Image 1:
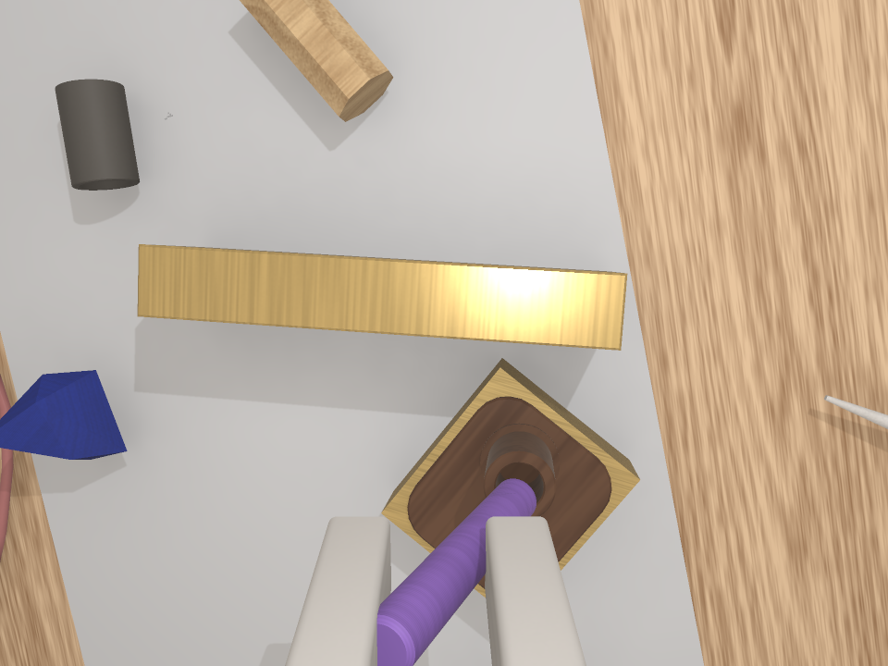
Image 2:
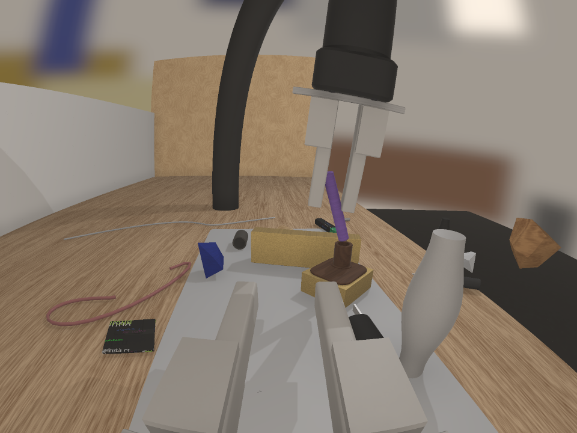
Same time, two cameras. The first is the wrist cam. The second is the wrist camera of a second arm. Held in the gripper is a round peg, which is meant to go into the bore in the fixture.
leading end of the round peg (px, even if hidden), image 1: (516, 498)
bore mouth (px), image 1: (519, 487)
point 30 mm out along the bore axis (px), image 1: (519, 530)
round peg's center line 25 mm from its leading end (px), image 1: (480, 539)
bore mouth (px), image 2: (343, 243)
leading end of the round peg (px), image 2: (343, 239)
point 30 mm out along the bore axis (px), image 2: (346, 214)
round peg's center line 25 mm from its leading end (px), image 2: (338, 216)
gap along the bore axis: 5 mm
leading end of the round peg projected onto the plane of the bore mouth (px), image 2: (343, 244)
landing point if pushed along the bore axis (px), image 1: (516, 492)
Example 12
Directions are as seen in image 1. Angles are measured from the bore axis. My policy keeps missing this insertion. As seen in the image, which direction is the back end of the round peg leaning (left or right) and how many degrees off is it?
Left, 18 degrees
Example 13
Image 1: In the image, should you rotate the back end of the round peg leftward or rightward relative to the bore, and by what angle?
Rightward, 18°
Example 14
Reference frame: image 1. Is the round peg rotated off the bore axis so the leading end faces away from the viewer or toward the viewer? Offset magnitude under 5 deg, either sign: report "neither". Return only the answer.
neither
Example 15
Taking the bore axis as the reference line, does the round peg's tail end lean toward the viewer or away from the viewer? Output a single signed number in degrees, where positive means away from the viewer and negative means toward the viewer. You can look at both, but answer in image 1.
4
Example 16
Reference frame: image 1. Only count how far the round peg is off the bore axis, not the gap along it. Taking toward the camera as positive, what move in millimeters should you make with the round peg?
1 mm
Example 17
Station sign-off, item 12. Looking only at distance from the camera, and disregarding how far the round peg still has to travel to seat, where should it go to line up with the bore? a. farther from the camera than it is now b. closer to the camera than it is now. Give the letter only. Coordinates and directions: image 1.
b
